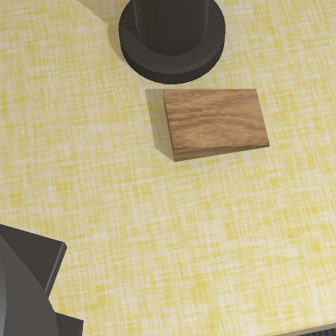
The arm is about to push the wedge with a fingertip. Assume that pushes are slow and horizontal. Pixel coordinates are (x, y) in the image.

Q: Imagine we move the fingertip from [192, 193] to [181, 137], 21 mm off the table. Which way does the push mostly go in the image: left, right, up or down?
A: up

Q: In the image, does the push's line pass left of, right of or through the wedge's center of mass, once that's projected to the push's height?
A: Left of it

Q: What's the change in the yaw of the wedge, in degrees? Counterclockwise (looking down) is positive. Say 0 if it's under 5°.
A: -19
